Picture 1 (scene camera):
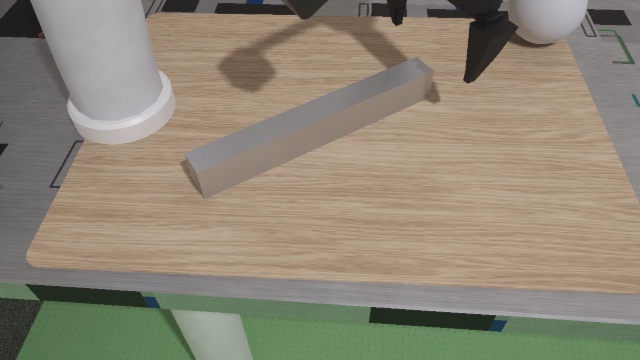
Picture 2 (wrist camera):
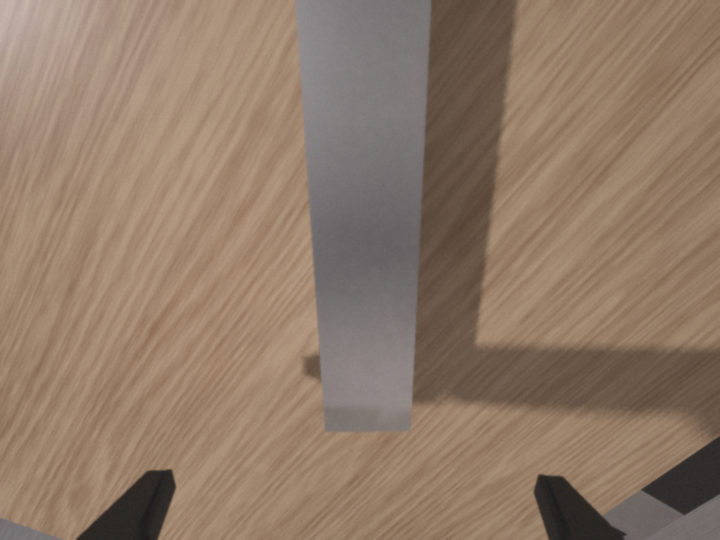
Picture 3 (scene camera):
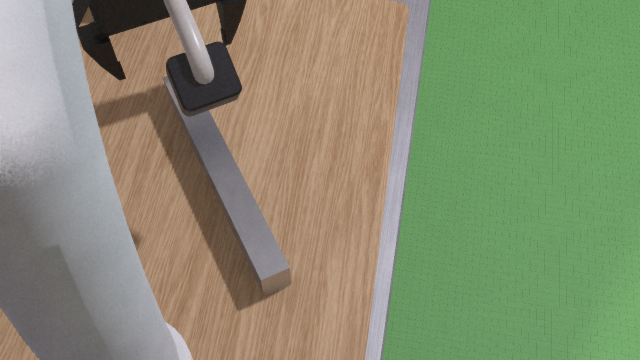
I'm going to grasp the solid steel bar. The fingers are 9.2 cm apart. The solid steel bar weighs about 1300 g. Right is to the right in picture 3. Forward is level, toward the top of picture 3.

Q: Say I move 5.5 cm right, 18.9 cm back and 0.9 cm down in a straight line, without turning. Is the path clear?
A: Yes
